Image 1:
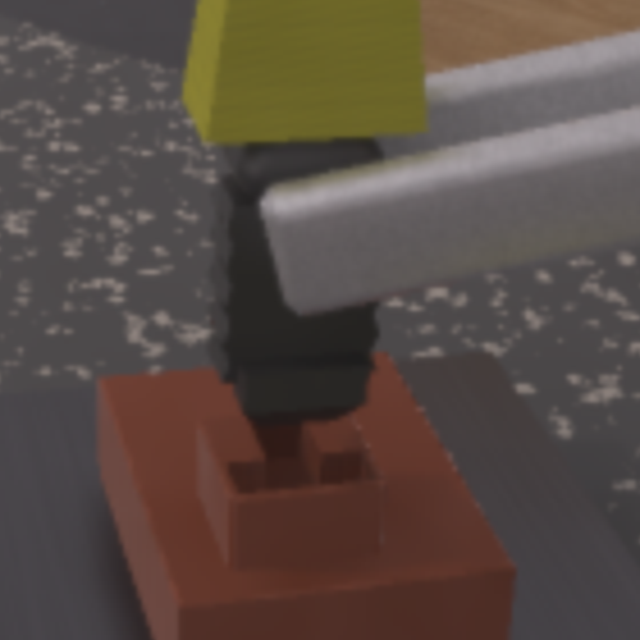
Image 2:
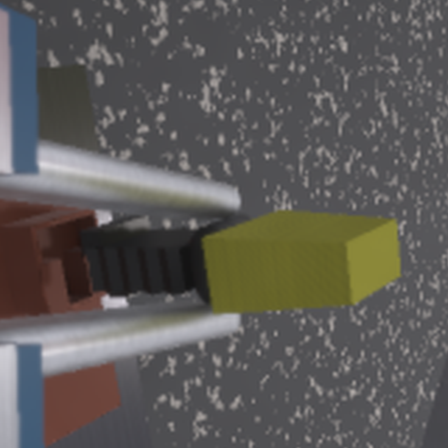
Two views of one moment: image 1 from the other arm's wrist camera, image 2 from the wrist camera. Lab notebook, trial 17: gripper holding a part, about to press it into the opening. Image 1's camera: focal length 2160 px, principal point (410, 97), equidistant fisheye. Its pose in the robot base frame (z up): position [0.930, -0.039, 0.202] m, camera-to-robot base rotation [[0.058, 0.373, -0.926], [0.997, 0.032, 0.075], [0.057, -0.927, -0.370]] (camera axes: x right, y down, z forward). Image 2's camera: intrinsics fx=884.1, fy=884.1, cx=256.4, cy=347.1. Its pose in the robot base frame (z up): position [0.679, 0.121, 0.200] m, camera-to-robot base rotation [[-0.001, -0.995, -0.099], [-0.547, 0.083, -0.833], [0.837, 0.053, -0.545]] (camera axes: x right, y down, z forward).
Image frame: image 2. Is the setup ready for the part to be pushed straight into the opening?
Yes. It's lined up and straight, so slide it straight in.
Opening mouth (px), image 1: (290, 450)
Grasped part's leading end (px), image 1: (288, 405)
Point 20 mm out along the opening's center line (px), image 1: (295, 320)
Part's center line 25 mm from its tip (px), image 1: (297, 238)
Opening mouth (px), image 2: (73, 261)
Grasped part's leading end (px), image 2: (98, 259)
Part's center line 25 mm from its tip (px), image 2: (182, 259)
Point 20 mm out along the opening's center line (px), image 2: (138, 261)
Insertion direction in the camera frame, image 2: [-0.84, -0.05, 0.54]
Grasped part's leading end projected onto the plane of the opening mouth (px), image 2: (75, 259)
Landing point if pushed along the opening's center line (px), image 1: (287, 452)
